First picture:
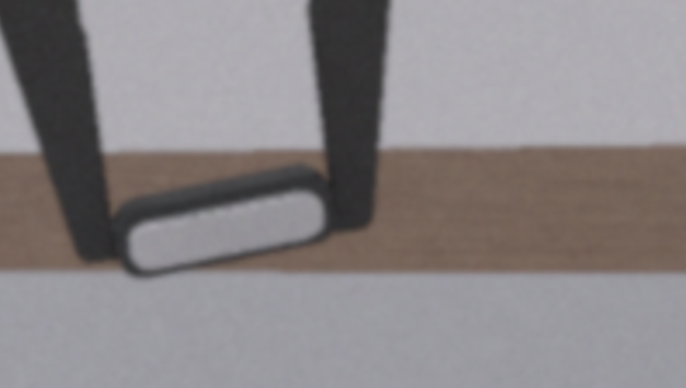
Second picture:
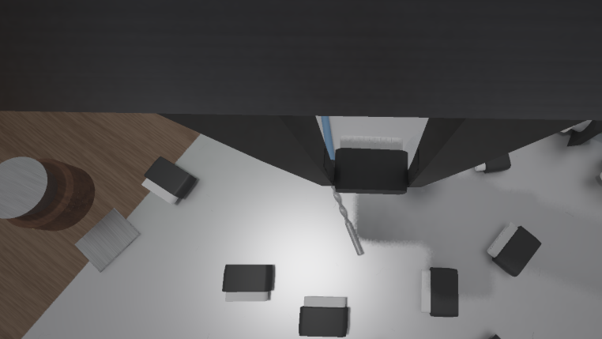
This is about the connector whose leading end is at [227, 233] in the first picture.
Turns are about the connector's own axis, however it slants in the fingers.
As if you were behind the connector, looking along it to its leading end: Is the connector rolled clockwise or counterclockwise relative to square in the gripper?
clockwise
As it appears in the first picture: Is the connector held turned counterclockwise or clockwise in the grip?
counterclockwise
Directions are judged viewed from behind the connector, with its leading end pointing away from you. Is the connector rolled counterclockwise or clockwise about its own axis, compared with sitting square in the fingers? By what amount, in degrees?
clockwise, 5°
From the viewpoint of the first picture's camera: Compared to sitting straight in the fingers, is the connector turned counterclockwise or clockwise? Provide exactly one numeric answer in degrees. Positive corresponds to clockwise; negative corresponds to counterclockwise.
-5
